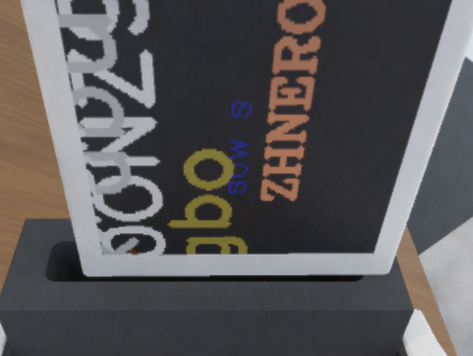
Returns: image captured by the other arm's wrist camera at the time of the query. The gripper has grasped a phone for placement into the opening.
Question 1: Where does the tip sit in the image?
(235, 259)

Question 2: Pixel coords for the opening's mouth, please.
(204, 260)

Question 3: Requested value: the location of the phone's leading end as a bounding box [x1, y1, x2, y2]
[82, 242, 391, 276]

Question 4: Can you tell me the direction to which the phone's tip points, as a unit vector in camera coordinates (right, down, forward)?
[0.00, 0.66, 0.75]

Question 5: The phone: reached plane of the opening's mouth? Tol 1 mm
yes

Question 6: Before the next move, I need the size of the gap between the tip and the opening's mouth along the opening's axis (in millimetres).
0.1

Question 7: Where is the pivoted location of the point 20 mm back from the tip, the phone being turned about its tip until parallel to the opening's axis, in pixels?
(241, 160)

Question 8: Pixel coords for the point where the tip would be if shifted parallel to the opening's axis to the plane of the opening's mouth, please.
(235, 260)

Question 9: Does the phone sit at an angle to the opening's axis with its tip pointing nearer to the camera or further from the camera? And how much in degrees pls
0°
